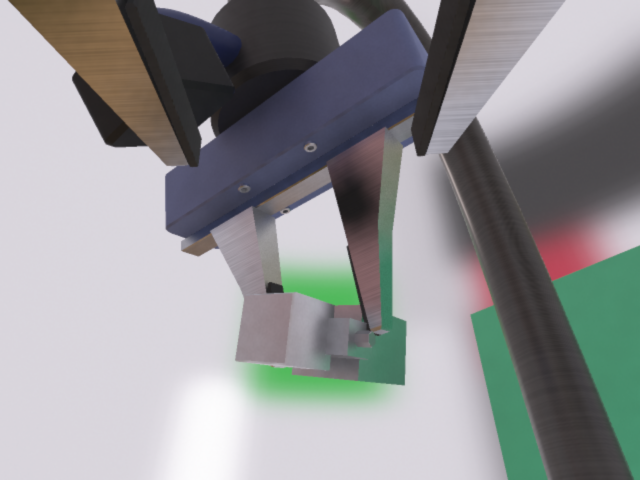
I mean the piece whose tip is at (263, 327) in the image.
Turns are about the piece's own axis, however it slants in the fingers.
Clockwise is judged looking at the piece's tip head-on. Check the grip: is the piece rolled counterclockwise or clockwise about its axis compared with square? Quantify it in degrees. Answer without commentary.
Clockwise, 18.0 deg
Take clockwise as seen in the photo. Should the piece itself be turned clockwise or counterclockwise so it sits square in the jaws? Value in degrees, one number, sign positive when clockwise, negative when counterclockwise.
-18.0
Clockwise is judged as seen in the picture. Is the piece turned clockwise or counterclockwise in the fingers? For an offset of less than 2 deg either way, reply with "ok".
Clockwise
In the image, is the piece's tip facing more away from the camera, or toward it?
Toward
